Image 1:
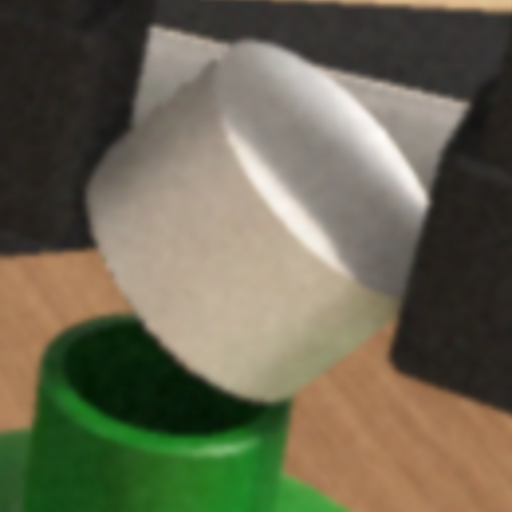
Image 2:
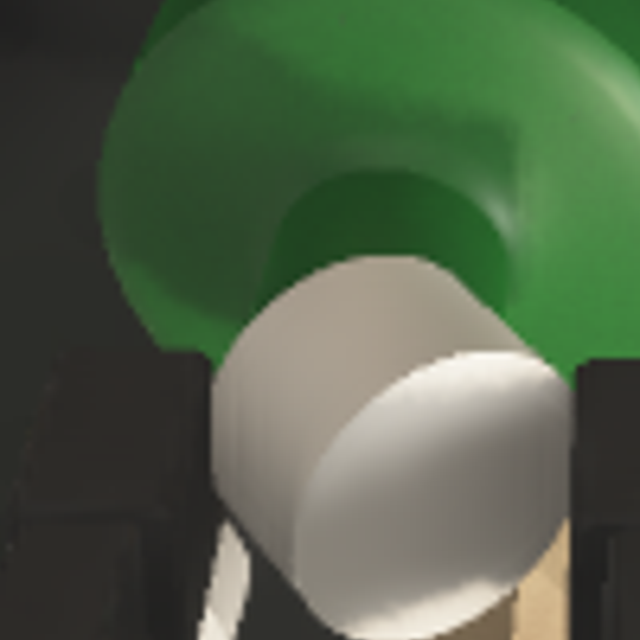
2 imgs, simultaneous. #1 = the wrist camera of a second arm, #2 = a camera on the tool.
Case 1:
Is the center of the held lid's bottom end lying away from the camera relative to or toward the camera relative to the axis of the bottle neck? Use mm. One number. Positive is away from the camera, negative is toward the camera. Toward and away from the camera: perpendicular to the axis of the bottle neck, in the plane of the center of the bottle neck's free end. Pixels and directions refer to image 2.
-4.4
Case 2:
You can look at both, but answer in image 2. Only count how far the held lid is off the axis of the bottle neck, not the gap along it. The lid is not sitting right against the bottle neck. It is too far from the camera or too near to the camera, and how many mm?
Too near to the camera, by 4.4 mm.
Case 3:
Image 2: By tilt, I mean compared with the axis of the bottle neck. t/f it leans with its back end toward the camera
true
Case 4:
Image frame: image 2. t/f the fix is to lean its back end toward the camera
false
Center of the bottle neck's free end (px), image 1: (165, 377)
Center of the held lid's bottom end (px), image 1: (197, 272)
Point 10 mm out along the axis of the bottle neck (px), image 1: (182, 252)
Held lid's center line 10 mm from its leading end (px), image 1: (296, 192)
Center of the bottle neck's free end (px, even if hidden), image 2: (361, 390)
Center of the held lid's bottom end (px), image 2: (346, 394)
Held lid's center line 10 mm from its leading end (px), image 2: (420, 473)
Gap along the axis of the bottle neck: 6.2 mm
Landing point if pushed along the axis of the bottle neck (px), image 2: (360, 337)
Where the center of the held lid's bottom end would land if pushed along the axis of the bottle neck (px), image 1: (186, 347)
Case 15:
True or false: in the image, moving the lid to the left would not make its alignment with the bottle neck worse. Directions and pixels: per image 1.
True
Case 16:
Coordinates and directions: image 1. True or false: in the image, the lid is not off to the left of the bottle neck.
True
